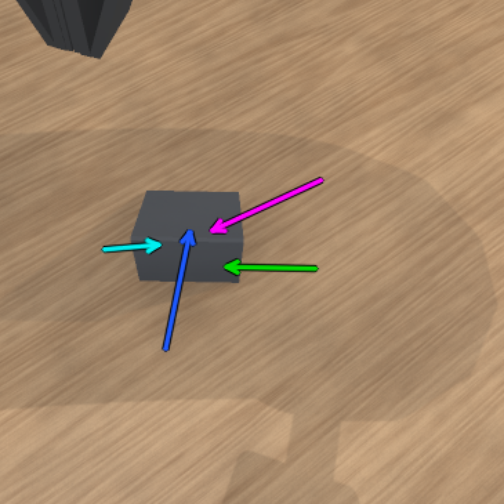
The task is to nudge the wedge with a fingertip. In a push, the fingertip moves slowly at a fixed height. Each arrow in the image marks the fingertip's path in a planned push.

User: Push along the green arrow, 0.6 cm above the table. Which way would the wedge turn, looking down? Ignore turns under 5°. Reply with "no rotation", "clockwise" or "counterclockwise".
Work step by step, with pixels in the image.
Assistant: The push goes from [315, 268] to [226, 266].
In the image, it goes mostly left.
The center of mass is at [190, 235]. Projected to the push's height, it's at [190, 243].
The push's line passes below the center of mass.
Pushing left, below the center of mass, turns it clockwise.
Answer: clockwise
